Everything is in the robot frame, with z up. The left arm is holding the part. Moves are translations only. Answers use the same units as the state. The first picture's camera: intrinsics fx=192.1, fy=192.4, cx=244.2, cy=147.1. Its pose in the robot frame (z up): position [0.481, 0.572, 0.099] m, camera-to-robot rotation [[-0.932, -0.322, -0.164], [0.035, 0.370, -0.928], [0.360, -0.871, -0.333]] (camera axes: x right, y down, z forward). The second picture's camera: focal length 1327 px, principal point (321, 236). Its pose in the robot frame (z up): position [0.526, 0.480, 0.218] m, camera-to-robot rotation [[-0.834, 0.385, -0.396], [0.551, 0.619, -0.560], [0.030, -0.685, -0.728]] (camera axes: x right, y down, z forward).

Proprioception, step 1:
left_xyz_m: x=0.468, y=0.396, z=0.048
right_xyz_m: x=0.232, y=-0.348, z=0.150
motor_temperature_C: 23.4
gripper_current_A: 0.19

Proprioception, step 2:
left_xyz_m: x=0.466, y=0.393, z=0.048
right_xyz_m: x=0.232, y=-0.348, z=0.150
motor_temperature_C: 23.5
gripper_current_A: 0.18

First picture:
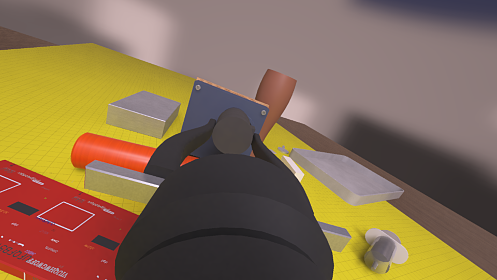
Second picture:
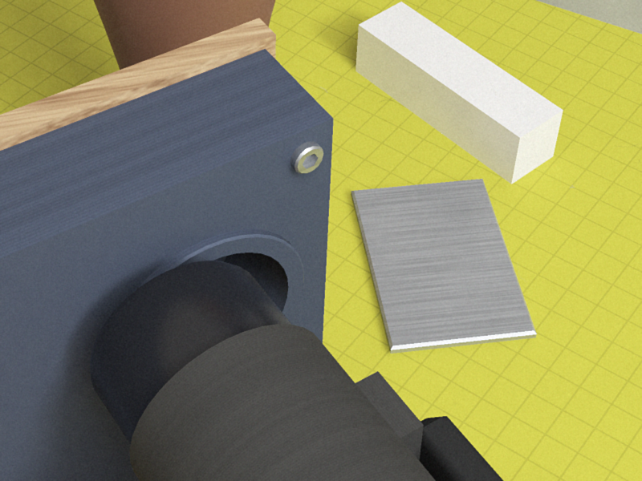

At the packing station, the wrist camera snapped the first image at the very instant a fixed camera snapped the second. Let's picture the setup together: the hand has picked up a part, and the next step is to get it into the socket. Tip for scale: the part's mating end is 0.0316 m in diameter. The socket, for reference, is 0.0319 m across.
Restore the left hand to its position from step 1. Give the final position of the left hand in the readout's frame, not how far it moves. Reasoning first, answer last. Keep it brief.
Now at x=0.466, y=0.393, z=0.048
Move by x=0.002, y=0.003, z=0.000
x: 0.466 + 0.002 = 0.468
y: 0.393 + 0.003 = 0.396
z: 0.048 + 0.000 = 0.048
So: x=0.468, y=0.396, z=0.048
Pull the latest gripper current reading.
0.18 A
